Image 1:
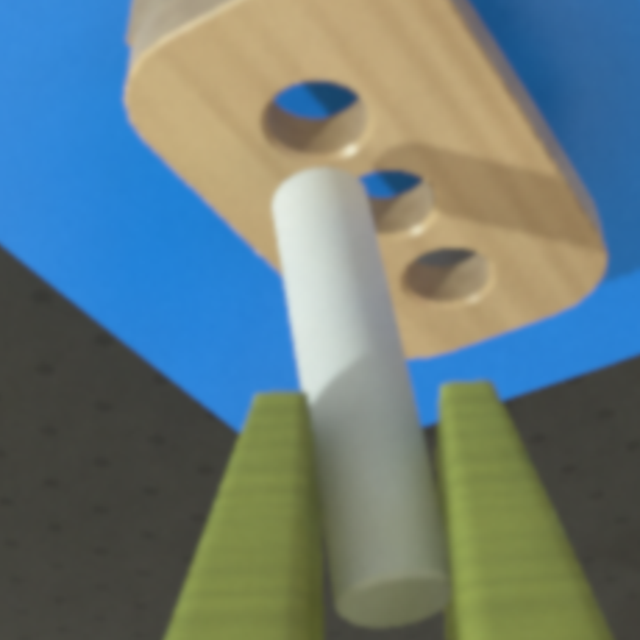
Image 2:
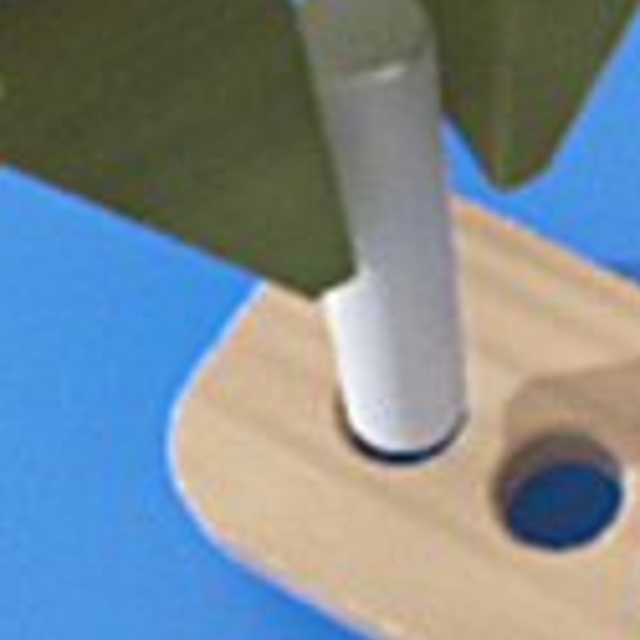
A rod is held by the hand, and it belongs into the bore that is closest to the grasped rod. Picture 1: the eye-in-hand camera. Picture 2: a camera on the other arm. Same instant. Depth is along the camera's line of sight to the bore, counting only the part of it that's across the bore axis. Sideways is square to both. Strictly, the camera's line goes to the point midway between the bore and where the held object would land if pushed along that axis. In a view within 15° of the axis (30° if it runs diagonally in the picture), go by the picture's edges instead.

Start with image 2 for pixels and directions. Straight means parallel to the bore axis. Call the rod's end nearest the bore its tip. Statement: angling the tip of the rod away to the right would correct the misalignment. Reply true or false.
true

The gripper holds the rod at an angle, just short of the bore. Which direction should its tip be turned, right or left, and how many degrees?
Right, 6.5 degrees

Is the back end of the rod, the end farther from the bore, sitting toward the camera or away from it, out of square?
Away from it

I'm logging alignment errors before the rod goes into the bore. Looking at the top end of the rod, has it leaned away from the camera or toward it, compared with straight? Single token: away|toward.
away

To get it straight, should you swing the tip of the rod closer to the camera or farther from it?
farther

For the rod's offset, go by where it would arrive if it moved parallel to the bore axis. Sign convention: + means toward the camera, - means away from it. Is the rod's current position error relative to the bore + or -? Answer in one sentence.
The error is +.

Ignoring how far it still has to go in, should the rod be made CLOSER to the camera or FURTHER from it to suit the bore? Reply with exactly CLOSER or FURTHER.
FURTHER
